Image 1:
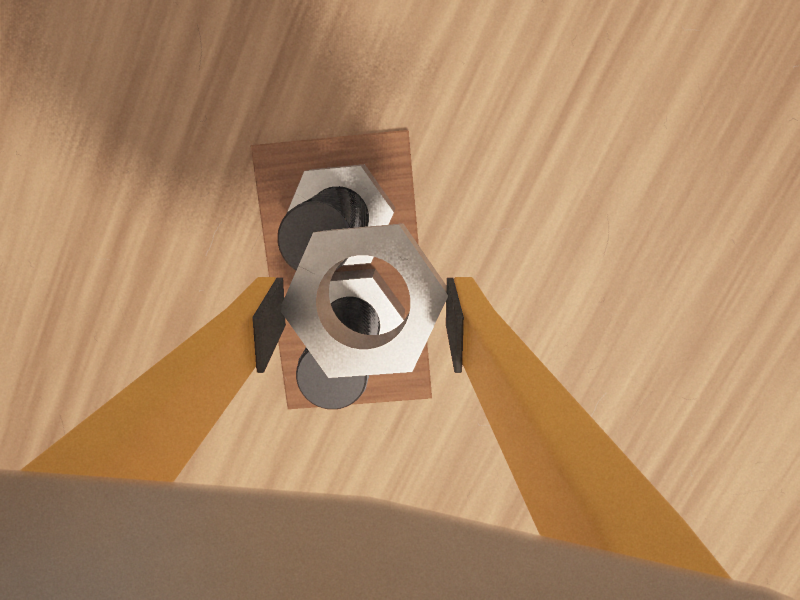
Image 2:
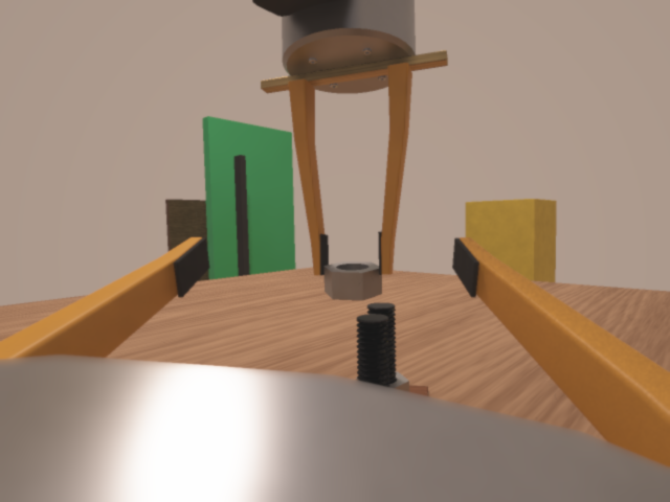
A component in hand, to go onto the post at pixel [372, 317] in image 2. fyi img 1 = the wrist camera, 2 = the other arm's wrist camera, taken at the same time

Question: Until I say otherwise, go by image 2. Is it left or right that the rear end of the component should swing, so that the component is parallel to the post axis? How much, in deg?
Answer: 0°
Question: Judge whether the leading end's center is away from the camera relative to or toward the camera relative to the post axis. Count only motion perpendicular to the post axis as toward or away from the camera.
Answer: Away
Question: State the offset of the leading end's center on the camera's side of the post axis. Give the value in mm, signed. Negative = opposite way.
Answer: -15
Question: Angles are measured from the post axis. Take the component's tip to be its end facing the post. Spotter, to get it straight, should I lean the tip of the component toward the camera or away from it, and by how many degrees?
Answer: Toward the camera, 6°
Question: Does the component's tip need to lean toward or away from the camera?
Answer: It needs to lean toward the camera.
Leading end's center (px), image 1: (371, 293)
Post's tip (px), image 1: (314, 239)
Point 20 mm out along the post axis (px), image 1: (300, 252)
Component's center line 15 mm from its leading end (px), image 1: (364, 301)
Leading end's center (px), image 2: (352, 293)
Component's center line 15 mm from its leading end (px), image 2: (352, 269)
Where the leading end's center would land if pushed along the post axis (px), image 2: (353, 312)
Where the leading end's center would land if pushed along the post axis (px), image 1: (374, 282)
